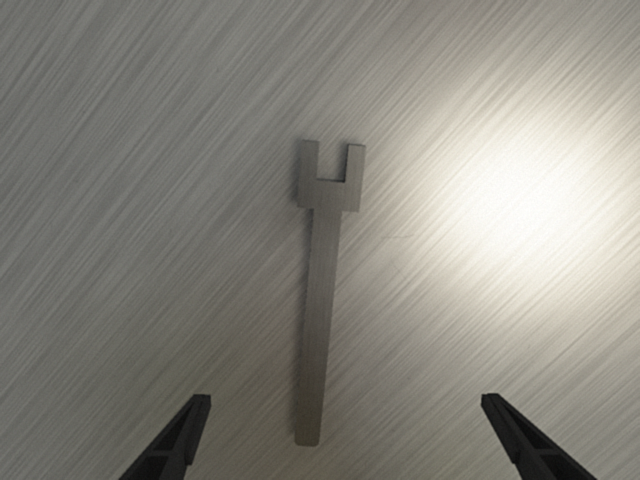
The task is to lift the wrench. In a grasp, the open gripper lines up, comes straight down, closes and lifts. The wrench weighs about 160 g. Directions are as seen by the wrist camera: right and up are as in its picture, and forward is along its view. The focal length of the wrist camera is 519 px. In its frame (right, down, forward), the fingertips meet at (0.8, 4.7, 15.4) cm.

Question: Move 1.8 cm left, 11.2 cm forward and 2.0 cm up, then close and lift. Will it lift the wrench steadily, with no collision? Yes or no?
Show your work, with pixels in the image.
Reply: Open fingertips: (221, 292) and (378, 292)
Their height above the table: 0.4 cm
Way in: clear.
The fingers overlap it by 0.4 cm from their tips.
Width at the pads: 1.4 cm
Once gripped, the pads press on it head-on.
Weight: about 160 g
Center of mass: (320, 290), 0.1 cm horizontally from the middle of where it's gripped
The pads can hold that.
Answer: Yes

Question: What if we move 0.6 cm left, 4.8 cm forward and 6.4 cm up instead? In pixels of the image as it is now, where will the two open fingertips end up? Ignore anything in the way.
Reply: (220, 196) and (425, 196)

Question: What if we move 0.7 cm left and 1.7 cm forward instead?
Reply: (200, 384) and (443, 383)

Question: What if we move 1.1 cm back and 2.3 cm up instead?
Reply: (202, 329) and (493, 329)

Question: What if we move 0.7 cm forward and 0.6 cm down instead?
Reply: (216, 413) and (473, 412)
